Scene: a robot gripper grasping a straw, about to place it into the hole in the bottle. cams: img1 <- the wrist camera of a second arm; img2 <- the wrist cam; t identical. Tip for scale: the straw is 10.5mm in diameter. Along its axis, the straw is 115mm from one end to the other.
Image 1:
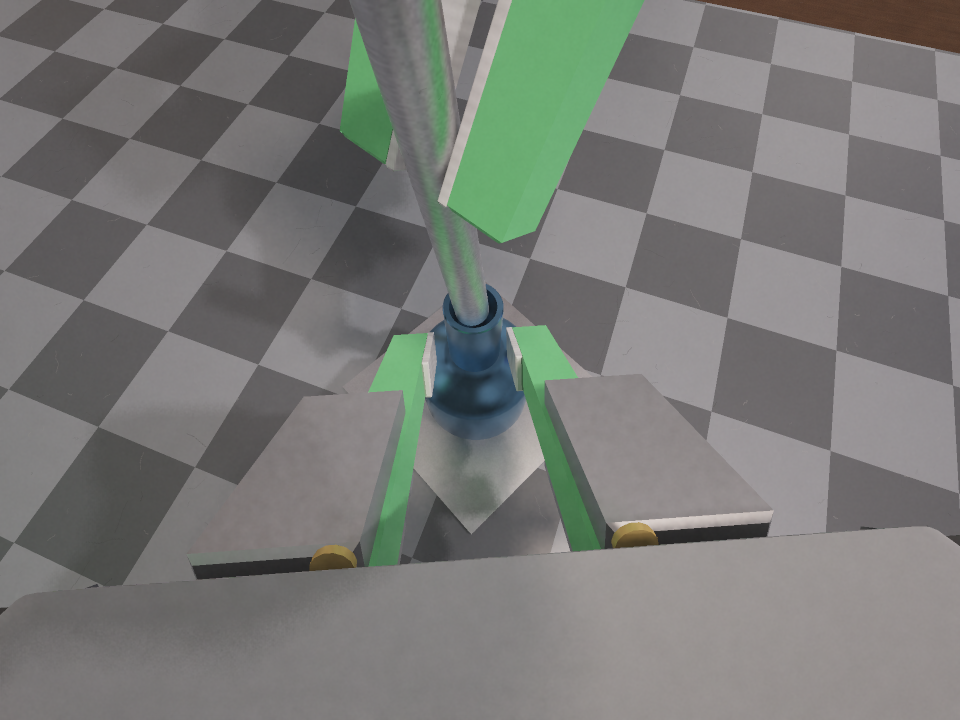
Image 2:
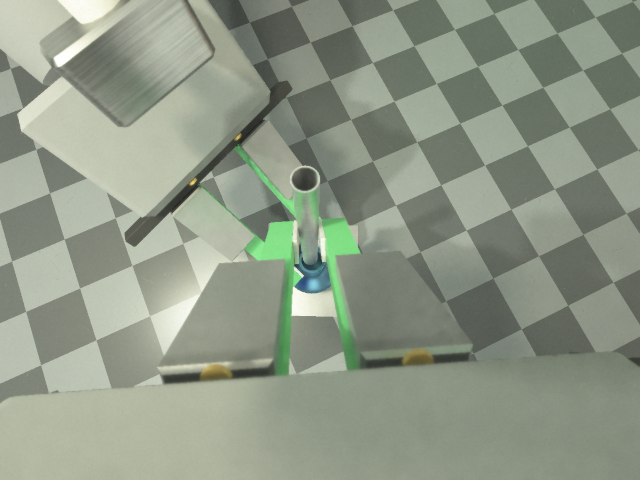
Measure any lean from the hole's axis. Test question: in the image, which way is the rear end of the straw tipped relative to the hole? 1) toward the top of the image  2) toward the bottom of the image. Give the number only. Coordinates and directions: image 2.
1

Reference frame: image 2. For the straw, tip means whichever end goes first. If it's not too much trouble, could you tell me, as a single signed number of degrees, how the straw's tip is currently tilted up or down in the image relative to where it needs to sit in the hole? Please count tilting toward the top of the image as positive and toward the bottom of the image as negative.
-7°

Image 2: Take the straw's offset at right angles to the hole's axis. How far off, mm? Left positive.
1.2 mm

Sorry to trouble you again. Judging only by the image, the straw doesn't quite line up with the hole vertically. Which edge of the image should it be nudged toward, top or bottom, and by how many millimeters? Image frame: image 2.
Bottom, 1.6 mm

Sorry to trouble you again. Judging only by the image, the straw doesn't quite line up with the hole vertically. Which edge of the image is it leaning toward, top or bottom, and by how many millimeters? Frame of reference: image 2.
Top, 1.6 mm

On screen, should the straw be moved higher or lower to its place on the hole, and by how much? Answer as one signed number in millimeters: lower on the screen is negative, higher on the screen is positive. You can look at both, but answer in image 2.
-1.6 mm
